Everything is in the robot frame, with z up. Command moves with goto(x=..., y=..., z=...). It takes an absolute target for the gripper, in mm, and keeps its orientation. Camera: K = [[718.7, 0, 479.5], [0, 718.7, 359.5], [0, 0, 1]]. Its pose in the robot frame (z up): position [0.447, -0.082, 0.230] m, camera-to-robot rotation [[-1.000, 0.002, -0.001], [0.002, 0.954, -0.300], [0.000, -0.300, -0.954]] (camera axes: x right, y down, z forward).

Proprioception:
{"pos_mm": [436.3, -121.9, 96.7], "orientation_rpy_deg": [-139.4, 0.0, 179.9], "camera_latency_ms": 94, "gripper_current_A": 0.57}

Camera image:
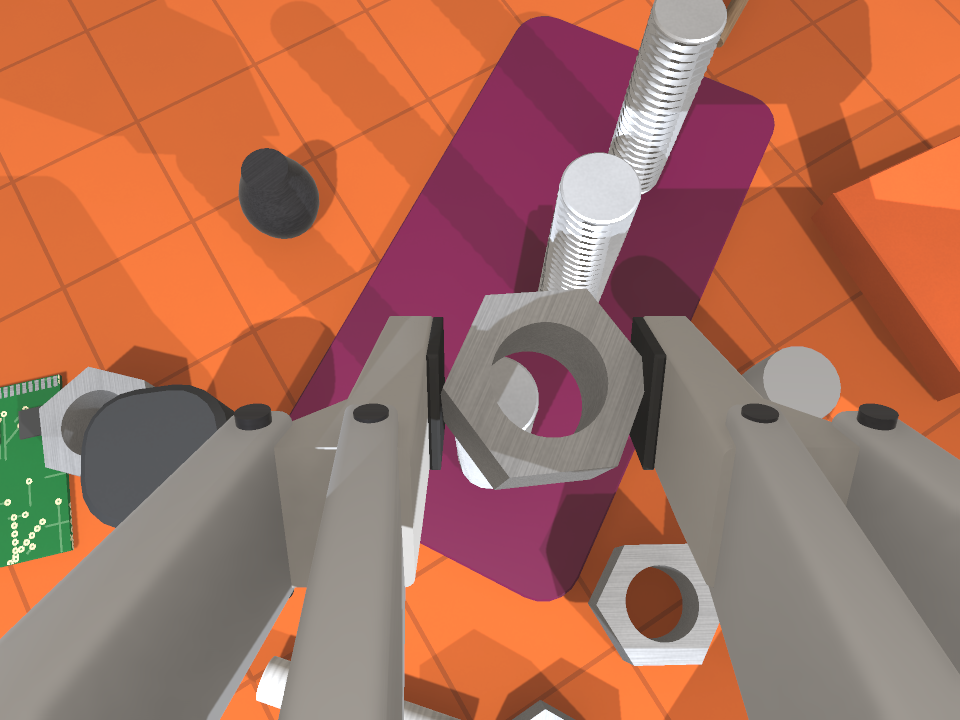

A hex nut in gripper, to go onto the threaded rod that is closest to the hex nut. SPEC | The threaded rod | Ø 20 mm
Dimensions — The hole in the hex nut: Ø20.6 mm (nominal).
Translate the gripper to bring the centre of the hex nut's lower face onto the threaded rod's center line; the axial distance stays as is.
goto(x=443.0, y=-126.6, z=96.7)
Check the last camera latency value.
94 ms
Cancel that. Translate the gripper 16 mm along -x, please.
goto(x=420.3, y=-121.9, z=96.7)
